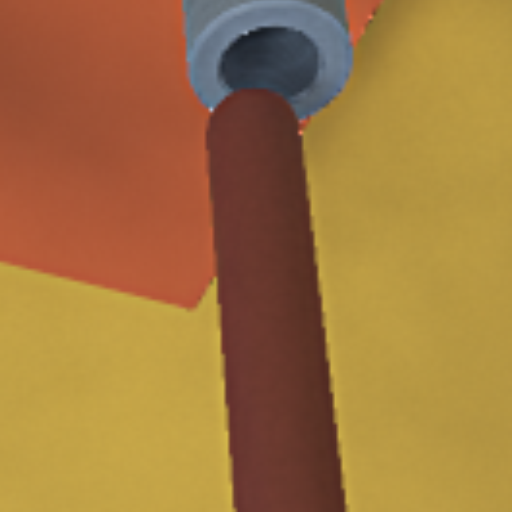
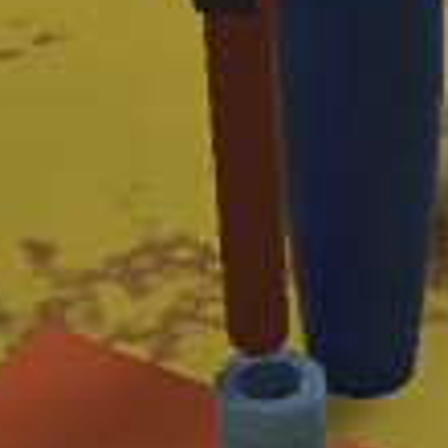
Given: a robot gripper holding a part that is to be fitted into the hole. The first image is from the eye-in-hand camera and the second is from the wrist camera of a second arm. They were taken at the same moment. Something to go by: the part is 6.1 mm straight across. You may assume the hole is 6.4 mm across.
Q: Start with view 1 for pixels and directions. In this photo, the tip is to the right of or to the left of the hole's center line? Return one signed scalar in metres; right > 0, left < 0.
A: -0.0016
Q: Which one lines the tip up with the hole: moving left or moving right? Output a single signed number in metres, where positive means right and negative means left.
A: 0.0016
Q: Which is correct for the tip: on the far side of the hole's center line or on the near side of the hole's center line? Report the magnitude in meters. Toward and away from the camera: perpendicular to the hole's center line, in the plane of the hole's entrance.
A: far side, 0.0010 m
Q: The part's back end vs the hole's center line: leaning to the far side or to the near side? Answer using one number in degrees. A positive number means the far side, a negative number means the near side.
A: 0
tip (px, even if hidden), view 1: [250, 104]
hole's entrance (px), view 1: [271, 68]
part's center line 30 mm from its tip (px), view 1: [285, 462]
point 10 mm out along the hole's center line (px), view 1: [283, 173]
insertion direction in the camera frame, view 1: [-0.03, -0.77, 0.64]
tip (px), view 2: [259, 351]
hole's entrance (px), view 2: [269, 378]
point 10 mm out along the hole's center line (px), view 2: [264, 295]
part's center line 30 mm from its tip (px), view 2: [242, 81]
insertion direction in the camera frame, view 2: [-0.08, 0.76, 0.64]
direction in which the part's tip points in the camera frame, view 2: [-0.08, 0.77, 0.64]
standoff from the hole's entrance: 0.0021 m
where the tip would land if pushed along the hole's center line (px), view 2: [260, 368]
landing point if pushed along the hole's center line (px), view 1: [248, 83]
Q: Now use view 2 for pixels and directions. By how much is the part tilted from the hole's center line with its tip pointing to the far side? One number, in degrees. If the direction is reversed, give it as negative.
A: 0
